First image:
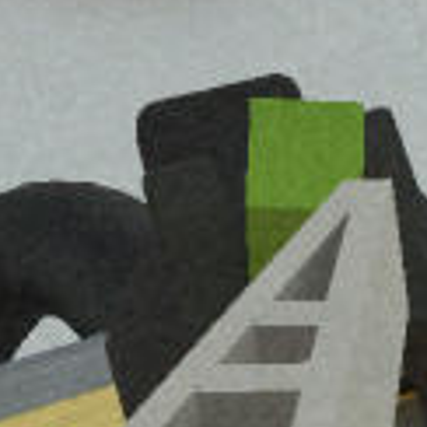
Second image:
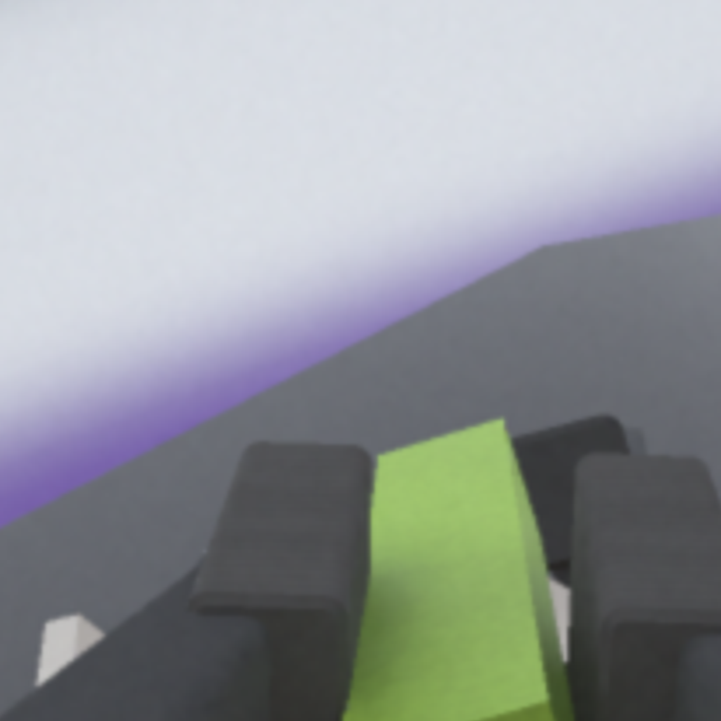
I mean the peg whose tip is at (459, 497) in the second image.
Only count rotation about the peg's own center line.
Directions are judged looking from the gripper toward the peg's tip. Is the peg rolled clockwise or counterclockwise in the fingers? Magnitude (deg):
counterclockwise, 19 deg

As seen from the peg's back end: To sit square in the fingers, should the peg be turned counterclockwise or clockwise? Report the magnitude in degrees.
clockwise, 19 deg

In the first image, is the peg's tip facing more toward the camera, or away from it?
toward

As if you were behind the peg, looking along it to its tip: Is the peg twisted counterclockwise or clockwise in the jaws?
counterclockwise
